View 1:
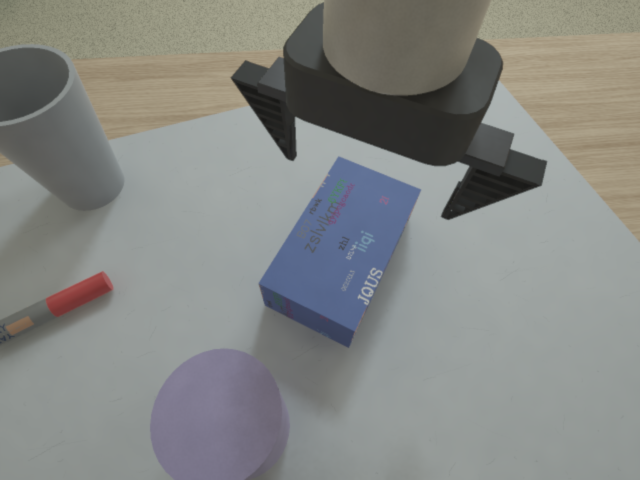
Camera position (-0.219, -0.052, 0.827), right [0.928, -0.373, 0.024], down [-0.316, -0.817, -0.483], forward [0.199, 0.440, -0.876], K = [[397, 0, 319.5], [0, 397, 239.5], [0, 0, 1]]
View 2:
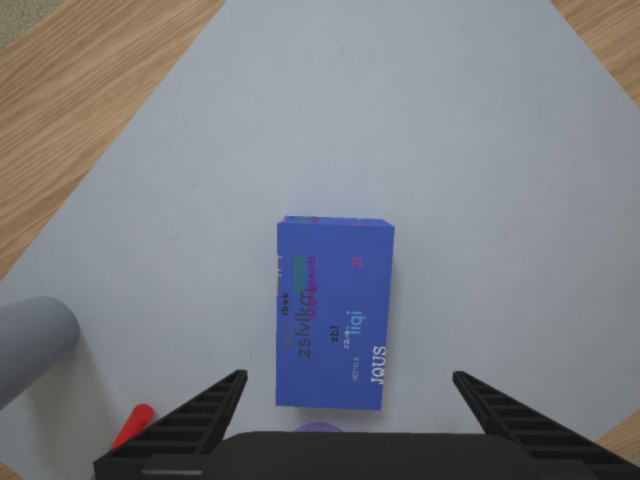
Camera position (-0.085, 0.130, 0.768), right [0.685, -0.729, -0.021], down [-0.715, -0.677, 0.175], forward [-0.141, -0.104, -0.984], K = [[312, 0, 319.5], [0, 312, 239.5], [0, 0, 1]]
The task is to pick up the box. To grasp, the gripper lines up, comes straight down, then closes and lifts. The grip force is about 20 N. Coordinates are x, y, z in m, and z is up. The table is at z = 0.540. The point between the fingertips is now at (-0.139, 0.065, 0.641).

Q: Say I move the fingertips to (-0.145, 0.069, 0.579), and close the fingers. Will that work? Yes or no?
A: Yes

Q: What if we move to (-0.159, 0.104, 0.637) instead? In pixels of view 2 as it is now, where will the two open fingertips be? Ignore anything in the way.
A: (158, 343) and (357, 344)

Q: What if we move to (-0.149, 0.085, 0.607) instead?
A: (225, 327) and (390, 327)

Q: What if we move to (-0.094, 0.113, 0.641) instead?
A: (230, 230) and (453, 229)

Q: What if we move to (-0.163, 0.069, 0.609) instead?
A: (229, 362) and (392, 363)
